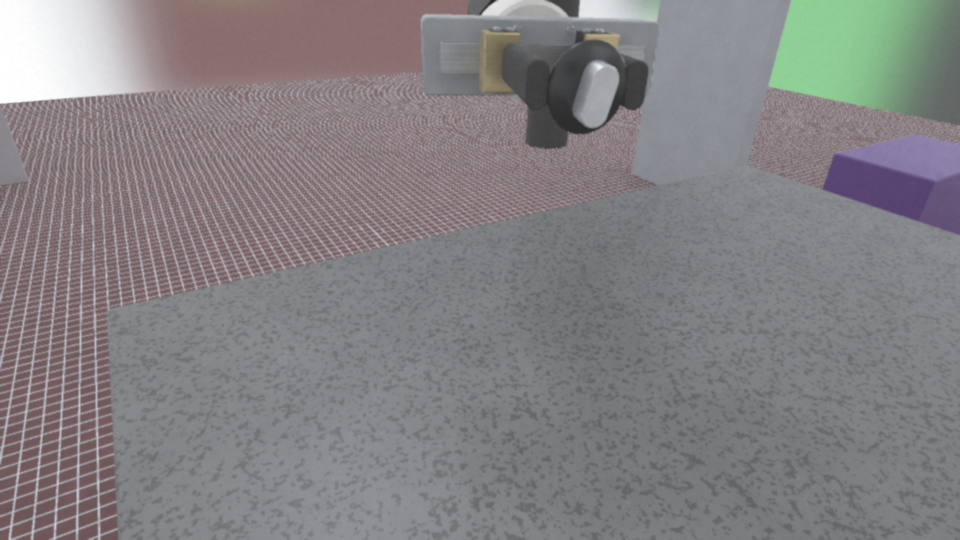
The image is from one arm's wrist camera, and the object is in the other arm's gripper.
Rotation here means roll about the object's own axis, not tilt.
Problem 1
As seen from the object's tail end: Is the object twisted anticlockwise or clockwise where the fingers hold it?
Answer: Anticlockwise
